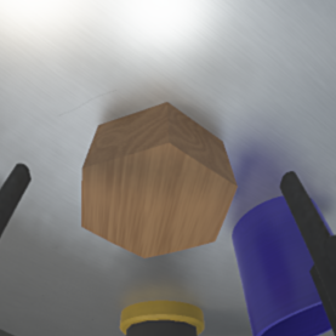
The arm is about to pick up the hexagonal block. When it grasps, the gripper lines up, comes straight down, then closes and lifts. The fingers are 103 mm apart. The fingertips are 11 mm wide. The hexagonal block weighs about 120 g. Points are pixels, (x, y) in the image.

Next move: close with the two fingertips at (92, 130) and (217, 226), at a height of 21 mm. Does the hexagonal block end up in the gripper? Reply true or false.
true
